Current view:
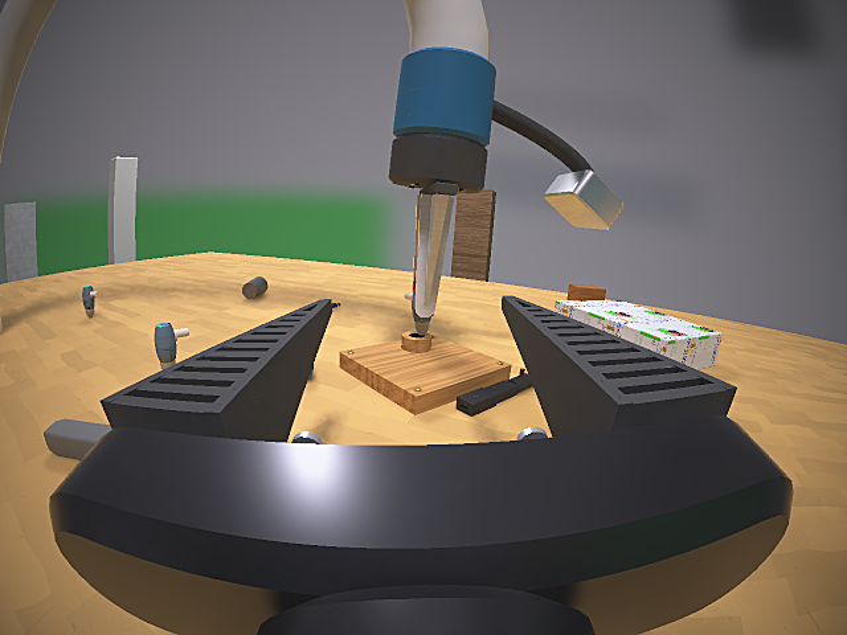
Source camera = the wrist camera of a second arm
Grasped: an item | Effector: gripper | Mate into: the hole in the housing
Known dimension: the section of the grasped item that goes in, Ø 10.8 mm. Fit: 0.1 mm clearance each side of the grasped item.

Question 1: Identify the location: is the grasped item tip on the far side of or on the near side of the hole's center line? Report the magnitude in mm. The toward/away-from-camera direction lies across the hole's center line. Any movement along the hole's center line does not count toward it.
Unclear from this view: probably between 2 mm to the near side and 11 mm to the far side. A closer look or another angle would help.
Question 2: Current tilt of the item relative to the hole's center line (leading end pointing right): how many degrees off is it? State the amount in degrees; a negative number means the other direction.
4
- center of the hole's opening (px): (416, 335)
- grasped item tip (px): (422, 334)
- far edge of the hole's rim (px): (417, 333)
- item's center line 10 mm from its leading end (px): (422, 320)
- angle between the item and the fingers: 7 deg
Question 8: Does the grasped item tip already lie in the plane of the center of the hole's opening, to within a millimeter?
yes
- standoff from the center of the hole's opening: 0 mm
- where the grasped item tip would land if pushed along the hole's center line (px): (422, 335)
